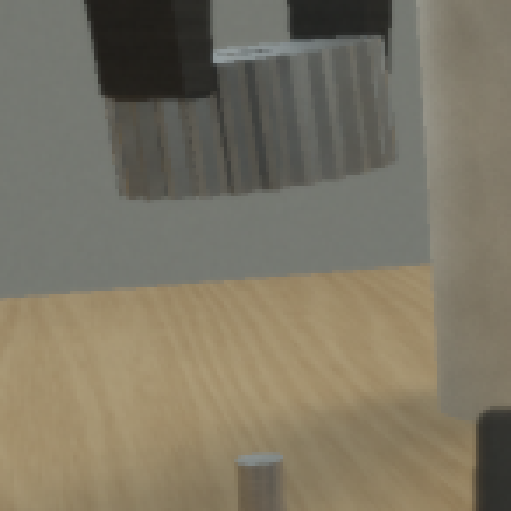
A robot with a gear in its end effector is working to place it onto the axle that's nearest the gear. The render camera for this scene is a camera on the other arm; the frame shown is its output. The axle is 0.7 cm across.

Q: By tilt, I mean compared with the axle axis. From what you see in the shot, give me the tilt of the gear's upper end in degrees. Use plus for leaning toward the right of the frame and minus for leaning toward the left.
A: -4°

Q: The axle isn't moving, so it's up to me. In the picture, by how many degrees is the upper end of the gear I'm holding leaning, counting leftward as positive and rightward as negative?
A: 4°

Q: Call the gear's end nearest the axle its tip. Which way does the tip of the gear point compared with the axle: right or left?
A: Right

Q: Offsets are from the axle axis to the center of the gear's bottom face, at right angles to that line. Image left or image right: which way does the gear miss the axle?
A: Image right

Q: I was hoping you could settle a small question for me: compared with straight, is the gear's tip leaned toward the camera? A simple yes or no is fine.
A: No

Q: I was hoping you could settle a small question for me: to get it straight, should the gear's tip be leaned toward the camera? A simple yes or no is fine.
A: Yes

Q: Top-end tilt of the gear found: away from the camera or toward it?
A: The top end is tilted 2° toward the camera.
